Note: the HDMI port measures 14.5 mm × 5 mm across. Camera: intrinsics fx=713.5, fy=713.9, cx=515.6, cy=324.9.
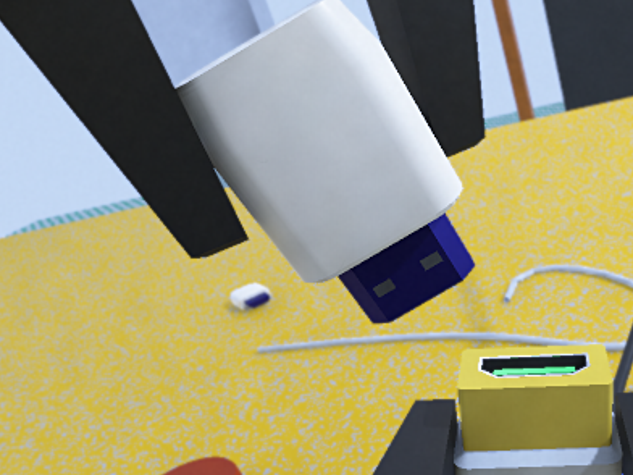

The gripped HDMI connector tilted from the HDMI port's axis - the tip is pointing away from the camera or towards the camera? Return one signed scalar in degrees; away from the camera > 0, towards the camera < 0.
6

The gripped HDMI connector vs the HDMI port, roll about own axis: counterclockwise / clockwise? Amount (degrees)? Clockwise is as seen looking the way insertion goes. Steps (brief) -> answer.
Across its tip, its midline runs from [373, 324] to [475, 265]
Matched to the HDMI port, that would run from [374, 317] to [476, 271]
So it's rolled about 13° counterclockwise
Final answer: 13° counterclockwise

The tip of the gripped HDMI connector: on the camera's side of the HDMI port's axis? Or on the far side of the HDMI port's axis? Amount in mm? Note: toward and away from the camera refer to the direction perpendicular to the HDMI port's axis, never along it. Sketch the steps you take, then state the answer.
Tip at [424, 294], HDMI port at [534, 365]
Gap along the axis ≈ 14.7 mm
Pushed straight in, it lands at [436, 399]
Its miss has a component of 26.0 px towards the camera
Scale that way ≈ 3.94 px/mm
Offset = 26.0 / 3.94 = 6.6 mm
Final answer: 6.6 mm to the camera's side

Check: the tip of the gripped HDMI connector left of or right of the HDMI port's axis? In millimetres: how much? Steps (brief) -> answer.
Tip at [424, 294], HDMI port at [534, 365]
Gap along the axis ≈ 14.7 mm
Pushed straight in, it lands at [436, 399]
Its miss has a component of 99.6 px left
Scale that way ≈ 7.56 px/mm
Offset = 99.6 / 7.56 = 13.2 mm
Final answer: 13.2 mm left

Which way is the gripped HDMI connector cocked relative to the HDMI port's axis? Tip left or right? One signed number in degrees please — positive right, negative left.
24

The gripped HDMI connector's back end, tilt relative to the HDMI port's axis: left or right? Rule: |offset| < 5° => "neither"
Left
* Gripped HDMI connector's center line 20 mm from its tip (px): [327, 149]
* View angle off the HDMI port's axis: 60°
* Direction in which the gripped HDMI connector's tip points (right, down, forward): [0.44, 0.73, 0.52]
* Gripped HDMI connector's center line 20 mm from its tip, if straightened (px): [405, 122]
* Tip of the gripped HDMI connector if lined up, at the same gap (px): [530, 265]
